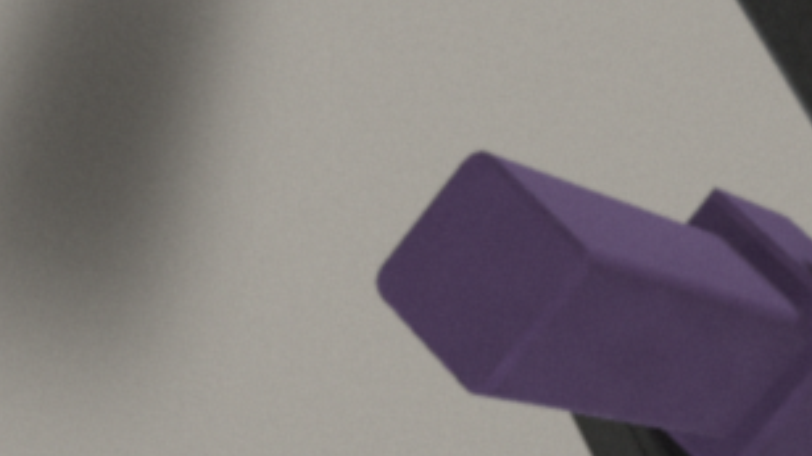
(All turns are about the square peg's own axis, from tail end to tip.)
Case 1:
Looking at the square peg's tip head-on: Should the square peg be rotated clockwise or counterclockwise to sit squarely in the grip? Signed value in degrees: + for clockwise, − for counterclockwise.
18

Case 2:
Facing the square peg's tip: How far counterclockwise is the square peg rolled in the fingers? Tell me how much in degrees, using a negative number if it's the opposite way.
18

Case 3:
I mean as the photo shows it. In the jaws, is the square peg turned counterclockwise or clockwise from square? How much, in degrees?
counterclockwise, 18°
